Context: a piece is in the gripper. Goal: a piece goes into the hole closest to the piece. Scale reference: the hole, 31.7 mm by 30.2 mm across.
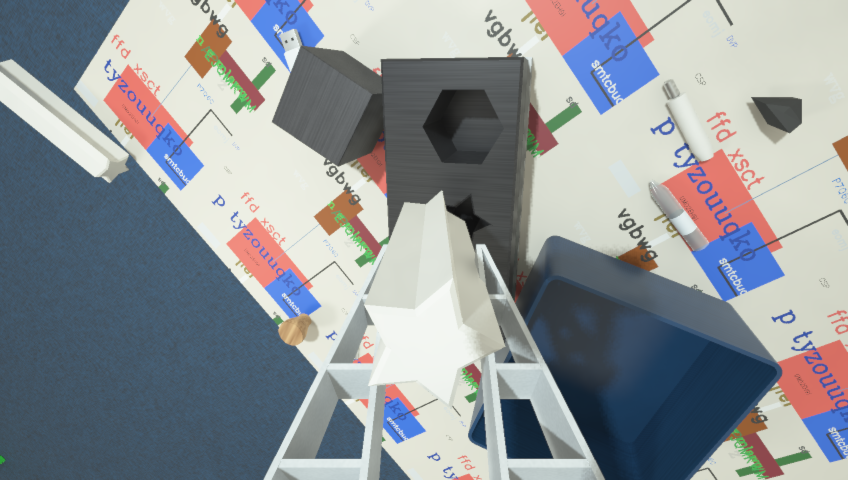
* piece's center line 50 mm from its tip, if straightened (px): (399, 260)

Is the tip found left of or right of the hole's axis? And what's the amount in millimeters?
left, 9.0 mm

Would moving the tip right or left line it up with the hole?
right

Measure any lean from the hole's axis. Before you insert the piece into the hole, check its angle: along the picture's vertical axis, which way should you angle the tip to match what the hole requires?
Up

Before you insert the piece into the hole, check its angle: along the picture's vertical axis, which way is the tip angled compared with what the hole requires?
Down
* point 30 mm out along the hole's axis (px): (449, 241)

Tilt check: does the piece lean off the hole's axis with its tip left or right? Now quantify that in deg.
left, 14°

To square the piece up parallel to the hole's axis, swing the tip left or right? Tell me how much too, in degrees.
right, 14°
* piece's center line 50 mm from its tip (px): (430, 248)

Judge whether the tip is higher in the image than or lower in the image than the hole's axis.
higher

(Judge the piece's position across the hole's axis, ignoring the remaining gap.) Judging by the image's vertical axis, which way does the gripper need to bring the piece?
Down
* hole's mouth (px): (460, 223)
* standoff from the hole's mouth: 29.9 mm
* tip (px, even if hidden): (431, 220)
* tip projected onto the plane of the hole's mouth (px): (445, 204)
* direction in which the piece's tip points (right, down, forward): [0.00, -0.26, 0.97]
